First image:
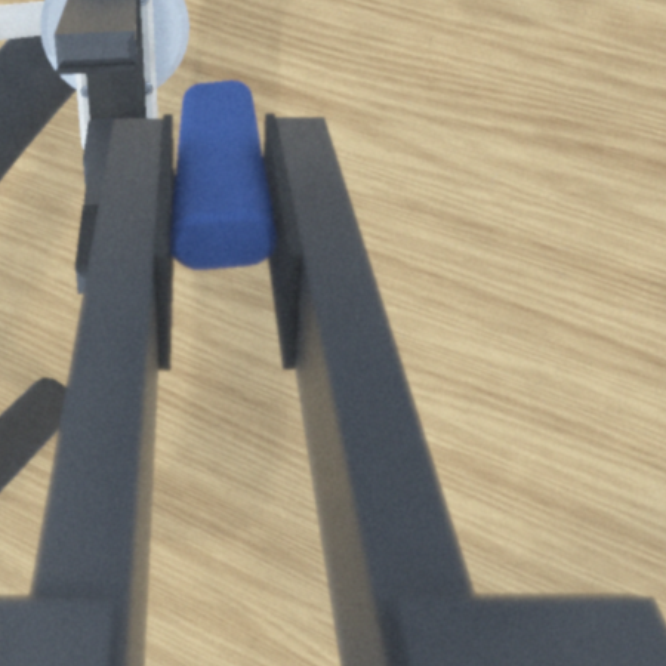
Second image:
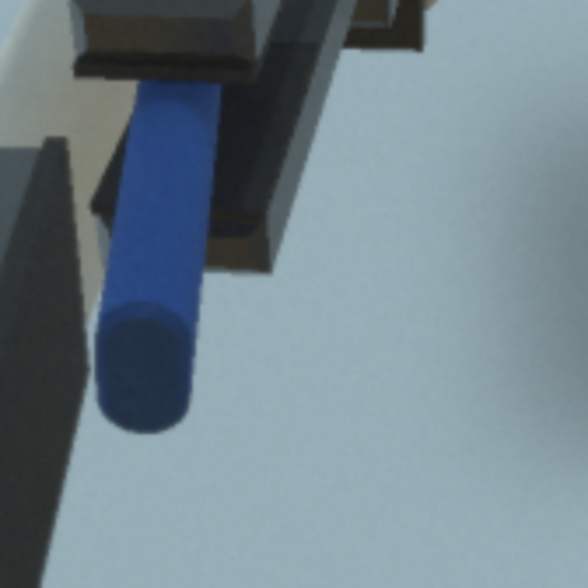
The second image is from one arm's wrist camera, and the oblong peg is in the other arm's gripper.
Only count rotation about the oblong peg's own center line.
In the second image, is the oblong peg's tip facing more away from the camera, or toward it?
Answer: toward
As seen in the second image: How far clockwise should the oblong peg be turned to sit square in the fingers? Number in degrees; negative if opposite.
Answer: -5
